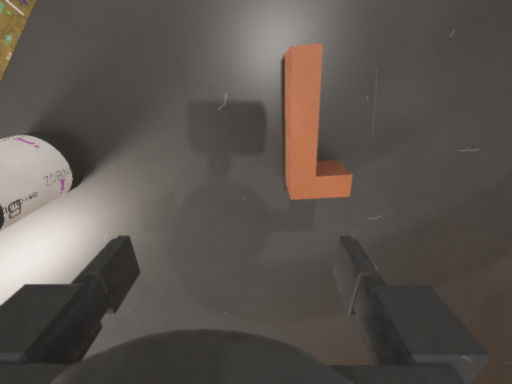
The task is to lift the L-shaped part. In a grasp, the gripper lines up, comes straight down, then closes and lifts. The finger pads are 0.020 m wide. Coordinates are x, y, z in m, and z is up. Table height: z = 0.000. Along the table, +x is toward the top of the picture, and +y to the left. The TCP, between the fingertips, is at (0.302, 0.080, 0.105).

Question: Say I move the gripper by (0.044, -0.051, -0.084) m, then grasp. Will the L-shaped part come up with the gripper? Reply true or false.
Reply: true

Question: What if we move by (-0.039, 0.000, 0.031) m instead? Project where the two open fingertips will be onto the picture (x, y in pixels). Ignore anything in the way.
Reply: (123, 373) and (343, 374)

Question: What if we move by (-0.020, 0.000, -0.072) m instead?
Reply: (184, 212) and (303, 212)

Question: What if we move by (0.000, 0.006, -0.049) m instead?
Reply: (161, 205) and (303, 205)

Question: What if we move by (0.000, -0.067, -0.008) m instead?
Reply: (273, 244) and (461, 245)
